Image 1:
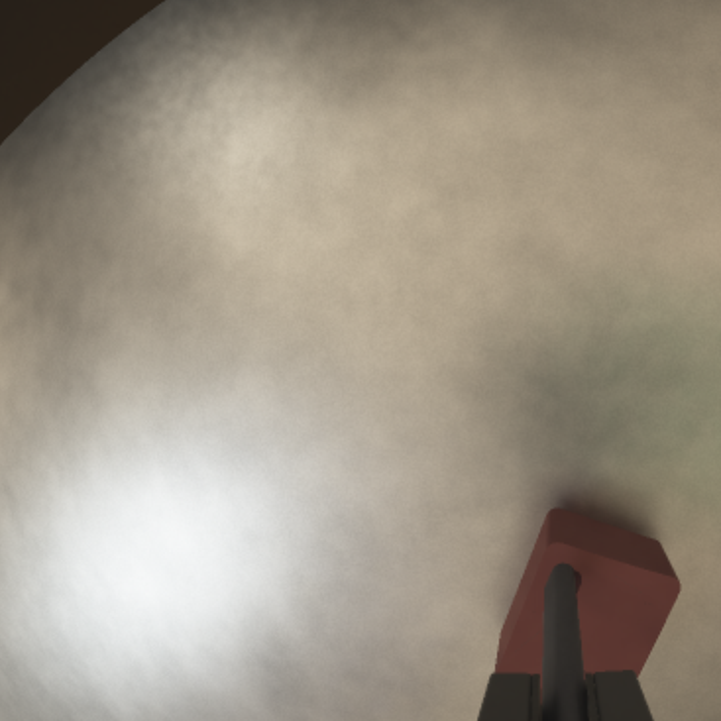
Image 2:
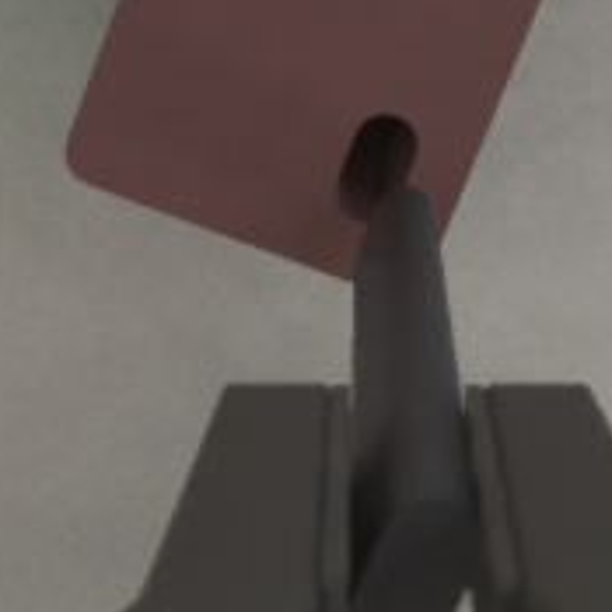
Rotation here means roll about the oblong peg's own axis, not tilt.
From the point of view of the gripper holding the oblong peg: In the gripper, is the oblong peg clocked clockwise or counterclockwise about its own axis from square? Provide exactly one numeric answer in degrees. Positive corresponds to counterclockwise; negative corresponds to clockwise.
-23
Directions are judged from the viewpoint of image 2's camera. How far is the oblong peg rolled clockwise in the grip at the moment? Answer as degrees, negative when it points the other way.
23
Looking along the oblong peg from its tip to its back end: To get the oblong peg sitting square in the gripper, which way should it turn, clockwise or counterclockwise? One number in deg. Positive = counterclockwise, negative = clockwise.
-23
